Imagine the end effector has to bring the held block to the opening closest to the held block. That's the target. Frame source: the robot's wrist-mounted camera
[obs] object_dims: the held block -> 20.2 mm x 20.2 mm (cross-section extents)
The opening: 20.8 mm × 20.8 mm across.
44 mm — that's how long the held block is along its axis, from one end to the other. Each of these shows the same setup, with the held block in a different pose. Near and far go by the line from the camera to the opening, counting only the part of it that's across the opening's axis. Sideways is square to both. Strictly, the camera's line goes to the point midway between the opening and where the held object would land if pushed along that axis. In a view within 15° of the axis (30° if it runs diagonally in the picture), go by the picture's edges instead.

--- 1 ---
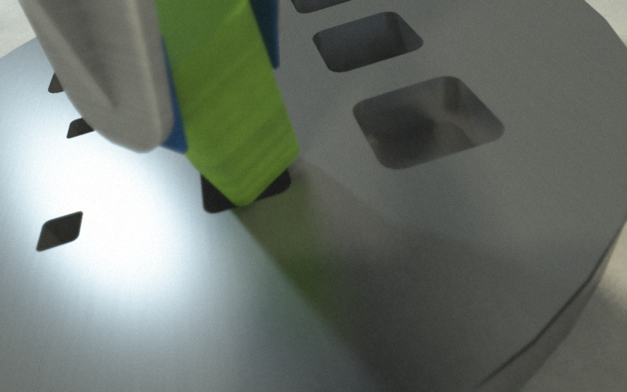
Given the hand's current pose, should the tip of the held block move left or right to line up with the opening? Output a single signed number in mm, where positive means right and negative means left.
-2.1
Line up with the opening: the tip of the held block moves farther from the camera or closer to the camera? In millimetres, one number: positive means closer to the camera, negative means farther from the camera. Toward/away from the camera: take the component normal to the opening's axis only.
0.7
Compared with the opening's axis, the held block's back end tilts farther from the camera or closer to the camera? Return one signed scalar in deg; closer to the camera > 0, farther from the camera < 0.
20
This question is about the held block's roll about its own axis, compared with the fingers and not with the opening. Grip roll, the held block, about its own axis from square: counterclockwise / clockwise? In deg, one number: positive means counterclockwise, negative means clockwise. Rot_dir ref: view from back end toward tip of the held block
-19
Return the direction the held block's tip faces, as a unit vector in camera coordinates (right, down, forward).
[0.16, 0.41, 0.90]

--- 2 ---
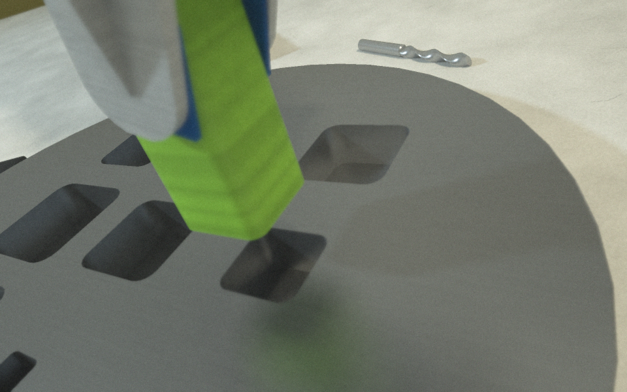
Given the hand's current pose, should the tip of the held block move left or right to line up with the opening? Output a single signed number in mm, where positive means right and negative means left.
0.0
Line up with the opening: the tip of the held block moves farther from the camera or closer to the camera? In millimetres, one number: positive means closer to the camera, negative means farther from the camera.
0.0
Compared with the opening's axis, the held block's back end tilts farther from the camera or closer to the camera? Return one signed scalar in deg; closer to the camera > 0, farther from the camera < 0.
0
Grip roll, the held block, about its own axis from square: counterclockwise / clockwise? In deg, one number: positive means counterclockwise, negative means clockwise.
0
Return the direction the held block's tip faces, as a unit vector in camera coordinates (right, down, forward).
[0.28, 0.78, 0.57]

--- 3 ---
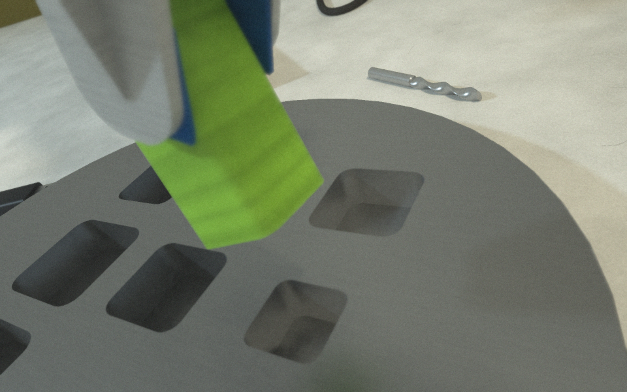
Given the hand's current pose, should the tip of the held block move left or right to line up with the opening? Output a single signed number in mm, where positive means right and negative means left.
-3.1
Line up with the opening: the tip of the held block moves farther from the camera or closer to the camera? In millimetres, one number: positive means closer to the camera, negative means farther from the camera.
-3.7
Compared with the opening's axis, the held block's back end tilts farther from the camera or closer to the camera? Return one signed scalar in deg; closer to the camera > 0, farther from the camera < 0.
-20
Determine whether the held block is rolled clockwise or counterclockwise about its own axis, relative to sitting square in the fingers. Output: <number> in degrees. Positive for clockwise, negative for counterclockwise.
-1
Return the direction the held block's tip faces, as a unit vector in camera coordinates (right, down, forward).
[0.48, 0.84, 0.27]

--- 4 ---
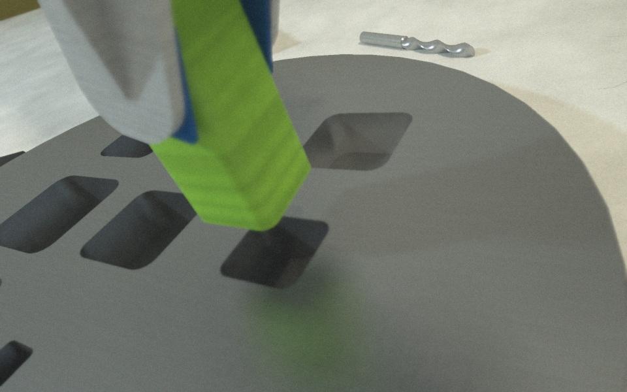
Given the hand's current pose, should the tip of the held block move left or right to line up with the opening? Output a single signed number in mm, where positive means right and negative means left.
-1.3
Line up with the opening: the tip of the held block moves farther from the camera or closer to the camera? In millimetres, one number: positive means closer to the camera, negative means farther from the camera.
2.6
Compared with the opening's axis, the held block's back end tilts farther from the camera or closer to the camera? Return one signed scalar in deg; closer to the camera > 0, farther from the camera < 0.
4
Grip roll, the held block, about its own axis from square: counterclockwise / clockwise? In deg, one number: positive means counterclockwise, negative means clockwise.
0
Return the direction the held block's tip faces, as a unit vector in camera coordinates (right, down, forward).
[0.33, 0.70, 0.63]

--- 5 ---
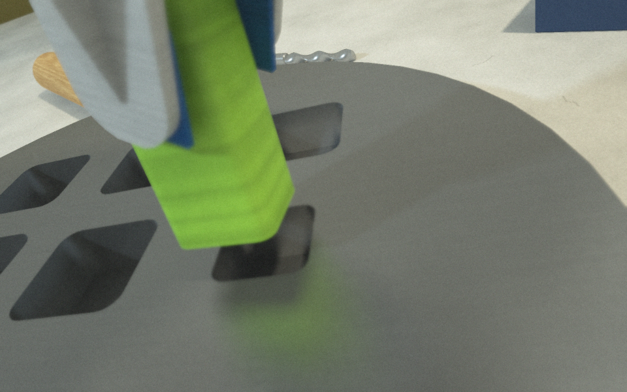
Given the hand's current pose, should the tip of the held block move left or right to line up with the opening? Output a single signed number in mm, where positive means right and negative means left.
2.5
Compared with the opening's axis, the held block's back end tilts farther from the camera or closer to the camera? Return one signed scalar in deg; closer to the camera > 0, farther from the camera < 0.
-7
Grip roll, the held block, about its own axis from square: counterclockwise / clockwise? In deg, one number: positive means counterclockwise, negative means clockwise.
19
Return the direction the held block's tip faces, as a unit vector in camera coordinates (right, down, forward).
[0.26, 0.85, 0.45]

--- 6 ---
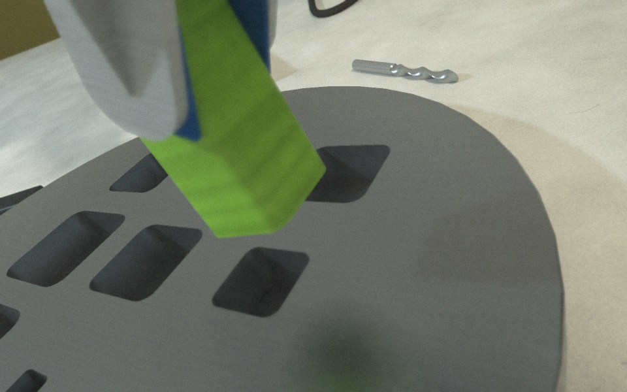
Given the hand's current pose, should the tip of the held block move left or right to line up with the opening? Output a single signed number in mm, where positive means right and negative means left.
-9.9
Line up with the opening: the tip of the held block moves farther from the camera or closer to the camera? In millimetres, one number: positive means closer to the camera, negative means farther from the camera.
-11.8
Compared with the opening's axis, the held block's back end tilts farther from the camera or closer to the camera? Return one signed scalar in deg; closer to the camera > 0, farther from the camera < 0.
-9
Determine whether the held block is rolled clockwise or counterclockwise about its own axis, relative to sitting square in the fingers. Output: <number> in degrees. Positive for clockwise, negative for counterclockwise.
0
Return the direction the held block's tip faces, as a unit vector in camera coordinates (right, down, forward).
[0.49, 0.77, 0.41]

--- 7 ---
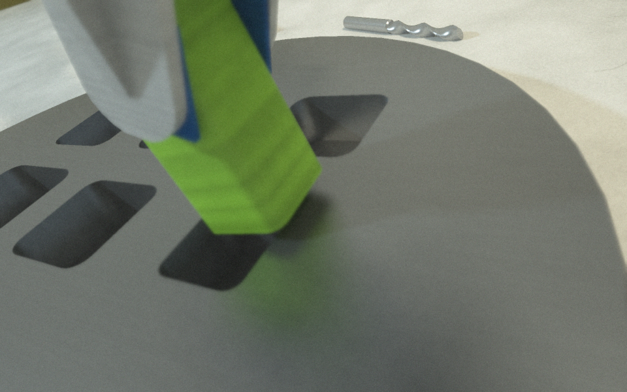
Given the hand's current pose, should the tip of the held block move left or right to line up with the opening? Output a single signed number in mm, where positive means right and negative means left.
-11.9
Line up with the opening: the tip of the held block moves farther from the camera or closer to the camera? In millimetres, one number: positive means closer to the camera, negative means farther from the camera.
4.3
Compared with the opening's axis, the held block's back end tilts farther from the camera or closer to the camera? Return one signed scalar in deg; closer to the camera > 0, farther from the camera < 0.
-7
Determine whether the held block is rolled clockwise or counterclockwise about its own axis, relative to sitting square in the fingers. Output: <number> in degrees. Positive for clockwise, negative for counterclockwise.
0
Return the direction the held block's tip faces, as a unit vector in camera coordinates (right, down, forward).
[0.45, 0.75, 0.48]

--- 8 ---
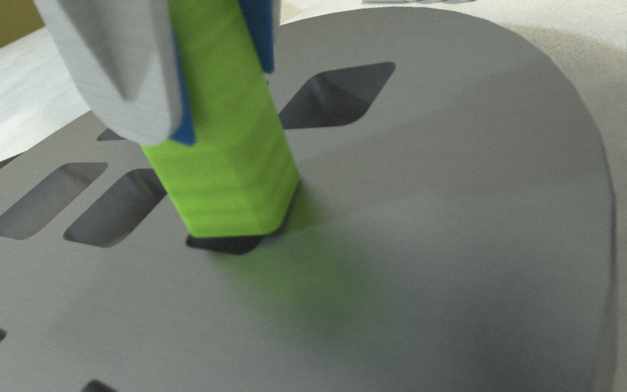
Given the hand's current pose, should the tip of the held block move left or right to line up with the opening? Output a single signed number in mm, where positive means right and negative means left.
-2.4
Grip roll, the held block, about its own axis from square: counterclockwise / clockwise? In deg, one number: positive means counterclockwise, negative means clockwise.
14
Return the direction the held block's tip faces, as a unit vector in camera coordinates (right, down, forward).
[0.28, 0.78, 0.57]
